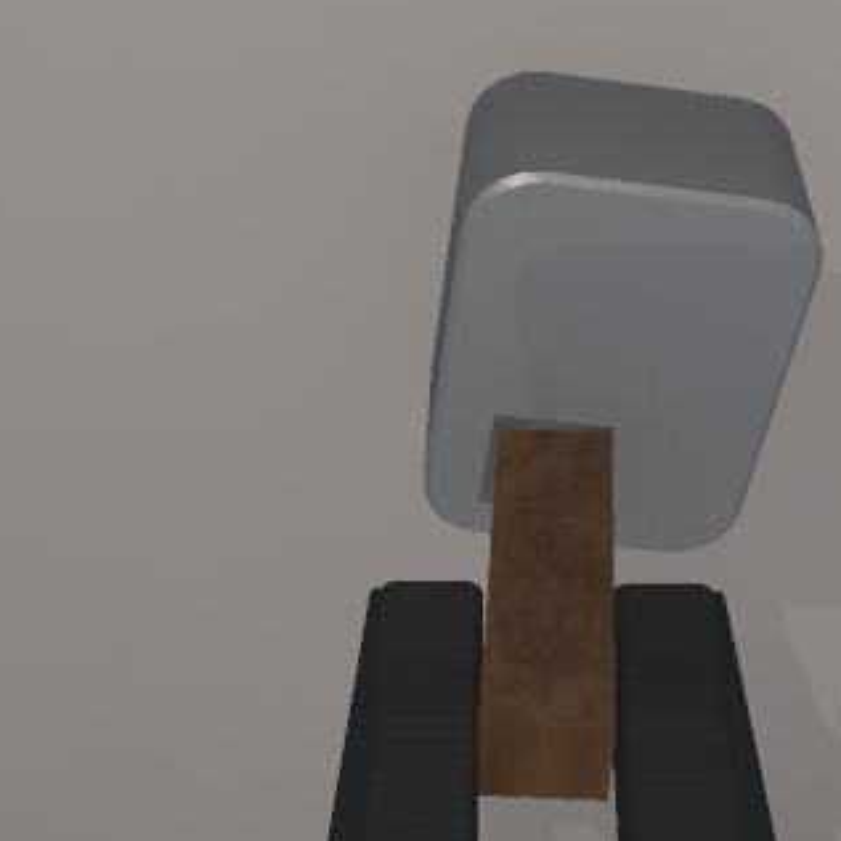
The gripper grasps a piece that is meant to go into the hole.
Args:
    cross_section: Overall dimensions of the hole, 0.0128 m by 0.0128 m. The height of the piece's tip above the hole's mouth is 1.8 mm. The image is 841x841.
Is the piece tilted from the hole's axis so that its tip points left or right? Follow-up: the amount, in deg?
right, 3°
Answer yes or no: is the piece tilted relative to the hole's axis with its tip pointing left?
no
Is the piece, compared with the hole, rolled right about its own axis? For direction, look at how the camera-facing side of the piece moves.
no
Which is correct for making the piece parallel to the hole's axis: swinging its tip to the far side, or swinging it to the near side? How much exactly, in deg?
far side, 4°
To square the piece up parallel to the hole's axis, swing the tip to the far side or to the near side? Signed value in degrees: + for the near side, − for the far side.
-4
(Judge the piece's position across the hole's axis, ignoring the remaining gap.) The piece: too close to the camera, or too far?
Too close
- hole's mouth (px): (545, 466)
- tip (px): (553, 469)
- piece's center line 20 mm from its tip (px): (549, 621)
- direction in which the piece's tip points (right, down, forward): [0.04, -0.69, 0.72]
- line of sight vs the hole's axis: 42°
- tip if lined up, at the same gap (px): (545, 477)
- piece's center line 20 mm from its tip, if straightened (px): (558, 611)
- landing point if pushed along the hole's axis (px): (553, 458)
